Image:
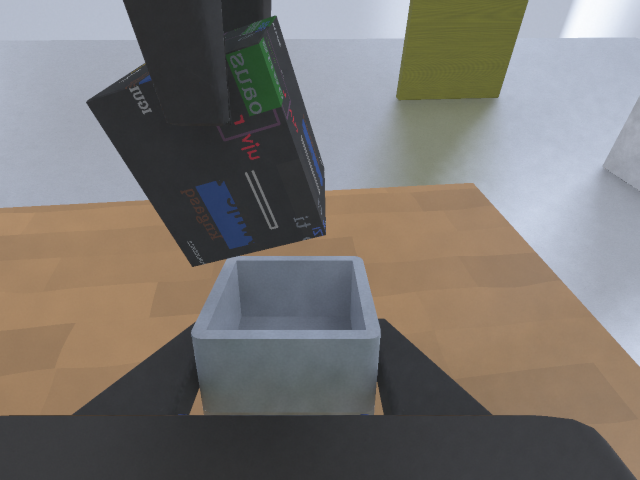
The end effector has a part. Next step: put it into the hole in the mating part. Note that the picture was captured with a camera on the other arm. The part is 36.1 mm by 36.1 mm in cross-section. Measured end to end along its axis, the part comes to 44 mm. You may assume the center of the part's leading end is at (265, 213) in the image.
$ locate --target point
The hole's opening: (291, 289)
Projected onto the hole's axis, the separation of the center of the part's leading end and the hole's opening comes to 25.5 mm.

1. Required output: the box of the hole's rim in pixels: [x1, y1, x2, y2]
[206, 260, 366, 329]
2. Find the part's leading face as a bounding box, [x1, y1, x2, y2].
[192, 168, 326, 267]
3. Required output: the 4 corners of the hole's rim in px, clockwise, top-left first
(236, 260), (352, 260), (366, 329), (206, 329)
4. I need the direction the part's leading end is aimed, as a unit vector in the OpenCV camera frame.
[0.29, 0.76, 0.58]
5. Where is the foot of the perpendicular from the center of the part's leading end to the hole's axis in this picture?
(288, 213)
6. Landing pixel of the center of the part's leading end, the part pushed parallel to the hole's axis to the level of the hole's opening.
(269, 290)
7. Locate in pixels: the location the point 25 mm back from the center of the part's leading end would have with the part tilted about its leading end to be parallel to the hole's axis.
(260, 123)
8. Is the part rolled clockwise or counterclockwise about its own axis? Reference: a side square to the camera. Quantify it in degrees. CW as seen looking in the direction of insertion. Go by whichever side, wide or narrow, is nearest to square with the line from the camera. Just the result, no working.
clockwise, 19°
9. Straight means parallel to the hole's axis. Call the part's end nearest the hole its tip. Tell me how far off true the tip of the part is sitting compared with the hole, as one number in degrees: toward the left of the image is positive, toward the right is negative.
-18°
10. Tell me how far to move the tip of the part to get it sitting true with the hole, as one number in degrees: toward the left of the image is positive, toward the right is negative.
18°
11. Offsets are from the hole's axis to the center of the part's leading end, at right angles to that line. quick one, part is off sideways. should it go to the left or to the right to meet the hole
to the right
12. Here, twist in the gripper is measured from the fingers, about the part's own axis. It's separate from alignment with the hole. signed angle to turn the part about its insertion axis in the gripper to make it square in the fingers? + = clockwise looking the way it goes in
-2°
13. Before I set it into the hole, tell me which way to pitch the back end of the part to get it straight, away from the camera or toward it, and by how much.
Away from the camera by 12°
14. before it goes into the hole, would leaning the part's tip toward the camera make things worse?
no
